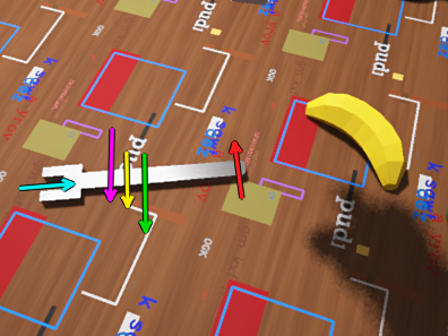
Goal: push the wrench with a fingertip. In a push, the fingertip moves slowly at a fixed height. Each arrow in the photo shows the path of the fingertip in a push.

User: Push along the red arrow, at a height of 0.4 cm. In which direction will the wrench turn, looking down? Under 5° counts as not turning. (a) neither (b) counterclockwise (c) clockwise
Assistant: b
